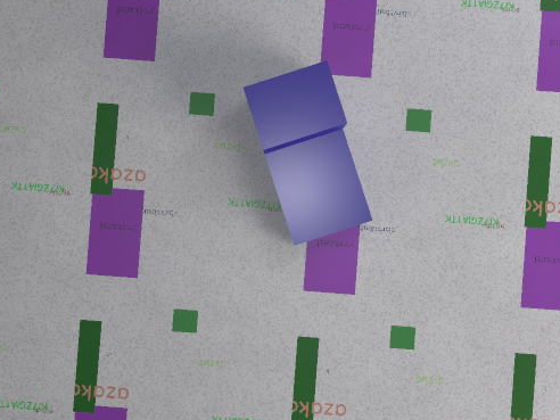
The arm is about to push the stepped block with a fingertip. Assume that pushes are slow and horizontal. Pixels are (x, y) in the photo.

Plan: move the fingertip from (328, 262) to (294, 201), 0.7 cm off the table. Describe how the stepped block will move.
It slides, and turns clockwise by about 10° (seen from above).

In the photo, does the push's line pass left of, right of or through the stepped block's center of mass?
Left of it

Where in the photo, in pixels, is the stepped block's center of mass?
(302, 137)

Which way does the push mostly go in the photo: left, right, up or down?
up
